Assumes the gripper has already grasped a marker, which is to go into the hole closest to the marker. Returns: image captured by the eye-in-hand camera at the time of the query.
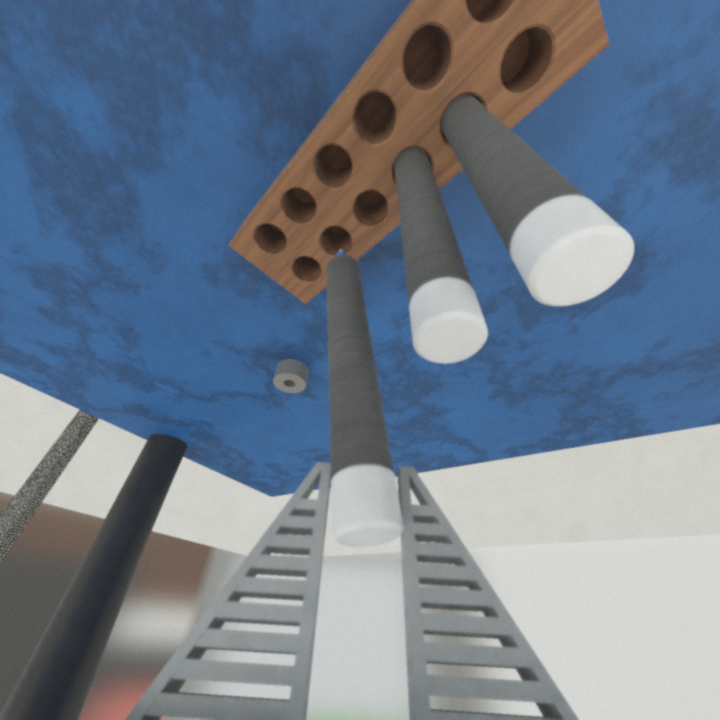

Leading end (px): (340, 250)
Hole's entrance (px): (335, 242)
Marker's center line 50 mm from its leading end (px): (345, 301)
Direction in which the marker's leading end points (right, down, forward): [-0.08, -0.71, 0.70]
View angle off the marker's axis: 26°
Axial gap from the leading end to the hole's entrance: 7.7 mm
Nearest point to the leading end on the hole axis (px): (334, 249)
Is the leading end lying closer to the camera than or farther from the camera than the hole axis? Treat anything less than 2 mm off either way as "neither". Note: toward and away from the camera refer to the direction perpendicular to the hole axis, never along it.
neither
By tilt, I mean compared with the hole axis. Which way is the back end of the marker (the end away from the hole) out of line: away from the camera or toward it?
Toward it
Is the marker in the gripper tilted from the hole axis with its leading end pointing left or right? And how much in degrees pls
Left, 6°
